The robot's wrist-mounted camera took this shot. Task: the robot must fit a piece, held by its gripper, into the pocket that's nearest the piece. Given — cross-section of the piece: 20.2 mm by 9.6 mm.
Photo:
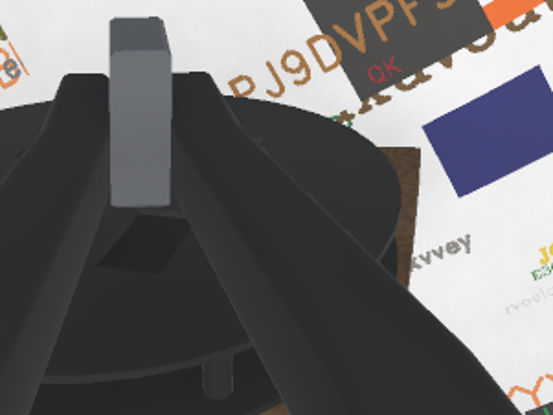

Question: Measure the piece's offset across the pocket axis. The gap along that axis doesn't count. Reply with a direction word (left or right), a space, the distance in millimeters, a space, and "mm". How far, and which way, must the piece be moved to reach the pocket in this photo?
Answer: right 1 mm
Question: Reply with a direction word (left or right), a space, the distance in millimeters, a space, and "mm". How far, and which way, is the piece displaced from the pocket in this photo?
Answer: left 1 mm
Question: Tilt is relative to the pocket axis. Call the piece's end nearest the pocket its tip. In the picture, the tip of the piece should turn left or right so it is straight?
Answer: right
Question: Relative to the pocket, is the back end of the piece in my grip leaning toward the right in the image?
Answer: Yes
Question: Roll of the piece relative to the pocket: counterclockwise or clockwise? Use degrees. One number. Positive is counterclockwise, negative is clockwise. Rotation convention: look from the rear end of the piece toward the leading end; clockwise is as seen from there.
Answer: 24
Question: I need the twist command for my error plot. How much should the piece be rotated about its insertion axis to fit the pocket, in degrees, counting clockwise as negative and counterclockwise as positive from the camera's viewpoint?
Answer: -24°
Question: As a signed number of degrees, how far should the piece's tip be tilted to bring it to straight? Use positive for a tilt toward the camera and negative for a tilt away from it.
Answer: +4°
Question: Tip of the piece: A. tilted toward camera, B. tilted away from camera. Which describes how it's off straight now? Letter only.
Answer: B
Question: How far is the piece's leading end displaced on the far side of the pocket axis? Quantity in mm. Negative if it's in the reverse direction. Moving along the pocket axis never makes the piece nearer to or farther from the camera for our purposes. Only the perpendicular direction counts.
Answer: -9
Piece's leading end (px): (138, 181)
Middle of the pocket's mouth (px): (148, 238)
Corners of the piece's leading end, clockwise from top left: (116, 158), (156, 157), (163, 206), (116, 207)
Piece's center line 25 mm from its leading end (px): (138, 48)
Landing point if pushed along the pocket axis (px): (145, 262)
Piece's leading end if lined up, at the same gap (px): (141, 160)
